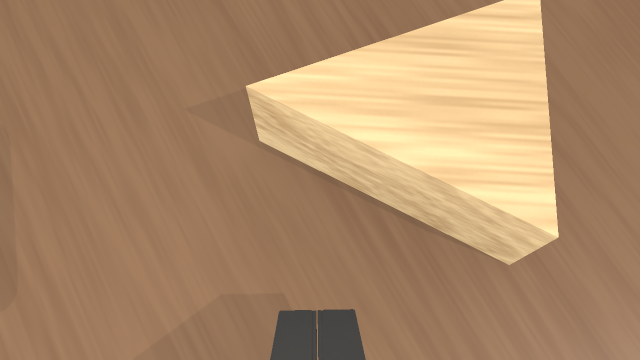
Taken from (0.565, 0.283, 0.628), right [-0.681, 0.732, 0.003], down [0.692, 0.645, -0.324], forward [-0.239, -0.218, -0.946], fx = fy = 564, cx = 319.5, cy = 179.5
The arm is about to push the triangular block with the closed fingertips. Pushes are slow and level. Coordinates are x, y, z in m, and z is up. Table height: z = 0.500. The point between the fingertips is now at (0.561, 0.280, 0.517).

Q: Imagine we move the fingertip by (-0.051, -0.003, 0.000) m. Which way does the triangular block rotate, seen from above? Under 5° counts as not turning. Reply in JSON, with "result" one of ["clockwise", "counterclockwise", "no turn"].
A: {"result": "counterclockwise"}
